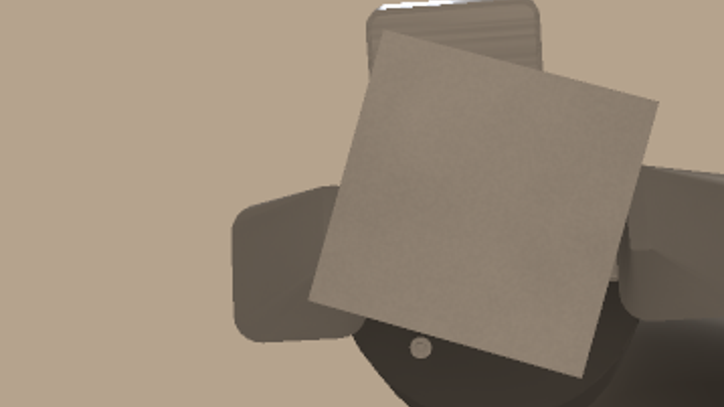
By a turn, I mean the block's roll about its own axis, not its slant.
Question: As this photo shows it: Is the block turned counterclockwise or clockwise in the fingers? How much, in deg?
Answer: 19° clockwise

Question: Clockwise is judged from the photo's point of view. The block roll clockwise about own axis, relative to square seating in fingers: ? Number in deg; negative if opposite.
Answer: 19

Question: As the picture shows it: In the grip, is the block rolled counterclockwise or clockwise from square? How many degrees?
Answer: 19° clockwise
